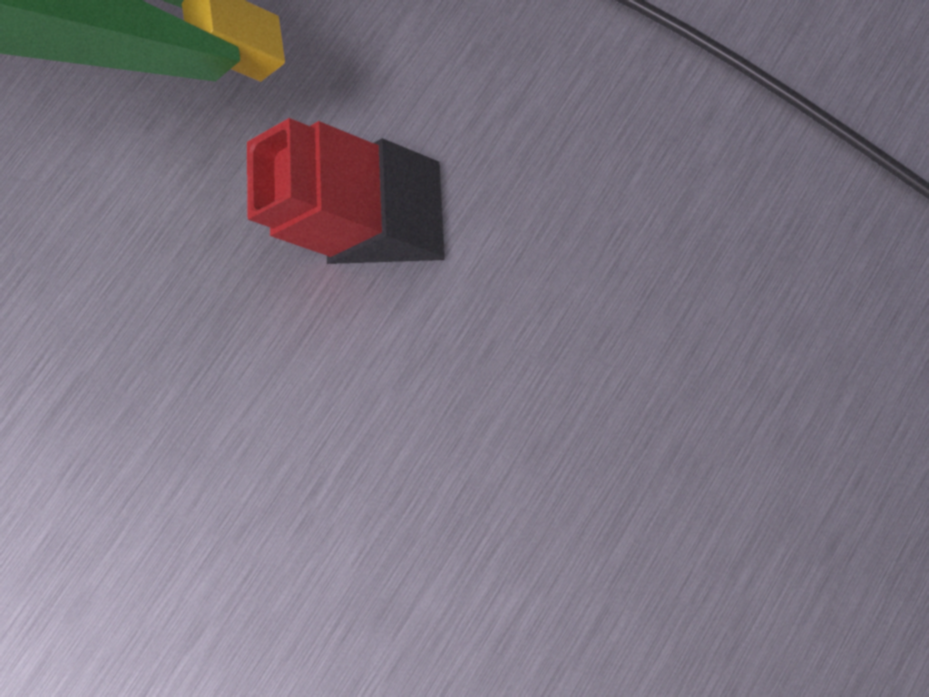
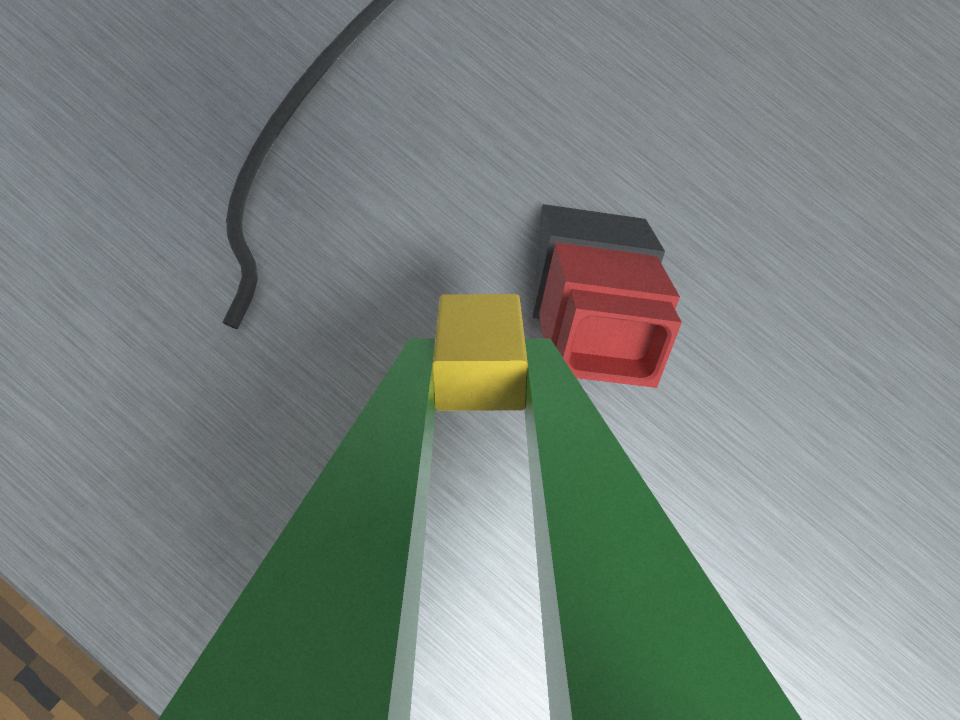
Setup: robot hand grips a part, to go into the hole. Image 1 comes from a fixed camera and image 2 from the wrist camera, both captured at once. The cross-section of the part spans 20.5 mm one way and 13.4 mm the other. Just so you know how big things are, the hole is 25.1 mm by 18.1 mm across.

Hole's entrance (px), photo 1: (268, 168)
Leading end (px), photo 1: (269, 48)
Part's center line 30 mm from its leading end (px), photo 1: (200, 17)
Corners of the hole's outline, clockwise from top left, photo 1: (250, 145), (285, 125), (286, 193), (251, 211)
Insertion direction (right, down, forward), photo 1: [0.70, 0.23, 0.68]
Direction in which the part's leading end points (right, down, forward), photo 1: [0.69, 0.23, 0.69]
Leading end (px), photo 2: (479, 316)
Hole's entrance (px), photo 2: (618, 349)
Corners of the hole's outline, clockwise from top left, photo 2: (582, 316), (671, 328), (652, 381), (567, 370)
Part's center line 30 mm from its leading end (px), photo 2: (480, 383)
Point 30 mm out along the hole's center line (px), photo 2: (641, 417)
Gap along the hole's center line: 5.6 mm
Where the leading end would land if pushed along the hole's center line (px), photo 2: (479, 306)
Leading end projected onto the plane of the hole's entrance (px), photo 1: (282, 54)
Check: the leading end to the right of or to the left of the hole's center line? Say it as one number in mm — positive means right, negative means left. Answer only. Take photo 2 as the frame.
-35.0
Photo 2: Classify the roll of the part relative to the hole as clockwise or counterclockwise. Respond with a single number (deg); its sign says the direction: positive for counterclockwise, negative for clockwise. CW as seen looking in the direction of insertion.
+8
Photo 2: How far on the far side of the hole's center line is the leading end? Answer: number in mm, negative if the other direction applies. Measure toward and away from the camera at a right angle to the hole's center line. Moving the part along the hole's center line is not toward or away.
-22.0
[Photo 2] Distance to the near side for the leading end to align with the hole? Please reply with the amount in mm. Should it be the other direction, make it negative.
-22.0
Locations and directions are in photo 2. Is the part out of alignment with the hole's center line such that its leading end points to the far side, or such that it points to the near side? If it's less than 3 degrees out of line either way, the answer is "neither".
neither
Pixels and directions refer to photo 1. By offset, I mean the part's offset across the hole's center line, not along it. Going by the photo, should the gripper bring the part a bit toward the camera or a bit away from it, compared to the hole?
A bit toward the camera, 17.1 mm.
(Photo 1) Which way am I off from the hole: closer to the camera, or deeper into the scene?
Deeper into the scene.
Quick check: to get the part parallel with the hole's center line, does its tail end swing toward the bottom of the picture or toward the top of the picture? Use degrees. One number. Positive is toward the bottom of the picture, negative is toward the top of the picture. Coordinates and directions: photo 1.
0
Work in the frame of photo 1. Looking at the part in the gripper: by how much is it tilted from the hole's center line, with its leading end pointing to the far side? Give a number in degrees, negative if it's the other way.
+1
